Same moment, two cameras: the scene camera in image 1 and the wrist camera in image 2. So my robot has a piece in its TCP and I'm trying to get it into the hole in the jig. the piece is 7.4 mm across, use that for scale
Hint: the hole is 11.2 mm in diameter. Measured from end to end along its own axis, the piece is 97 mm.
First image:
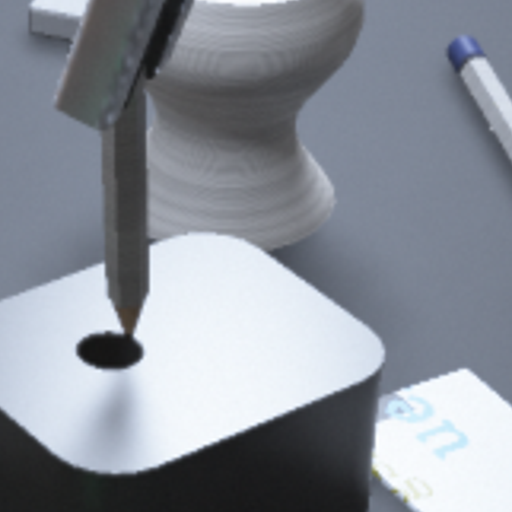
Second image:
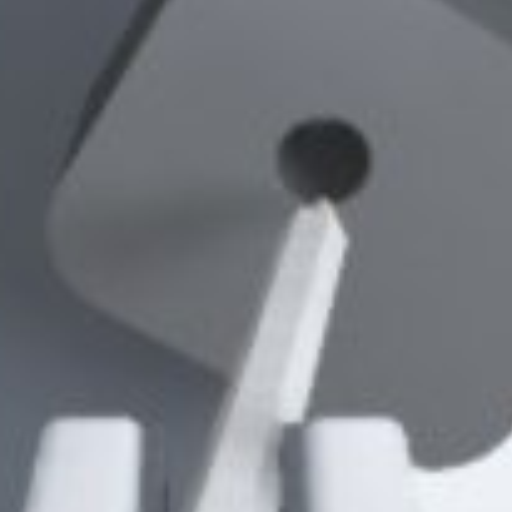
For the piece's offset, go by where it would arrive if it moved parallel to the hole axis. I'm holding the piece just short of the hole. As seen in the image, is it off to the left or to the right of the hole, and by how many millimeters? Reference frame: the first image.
To the right, 3.3 mm

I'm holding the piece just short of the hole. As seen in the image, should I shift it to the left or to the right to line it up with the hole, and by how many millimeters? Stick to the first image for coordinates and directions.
To the left, 3.3 mm

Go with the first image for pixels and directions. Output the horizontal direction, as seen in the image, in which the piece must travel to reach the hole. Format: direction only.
left

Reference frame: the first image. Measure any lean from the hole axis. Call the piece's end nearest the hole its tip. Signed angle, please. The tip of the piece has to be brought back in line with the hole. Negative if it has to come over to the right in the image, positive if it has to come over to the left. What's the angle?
3°

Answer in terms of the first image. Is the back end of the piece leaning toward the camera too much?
Yes

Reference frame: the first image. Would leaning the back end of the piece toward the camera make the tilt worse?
Yes

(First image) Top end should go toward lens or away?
away

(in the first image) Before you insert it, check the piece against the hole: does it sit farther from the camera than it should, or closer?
Closer
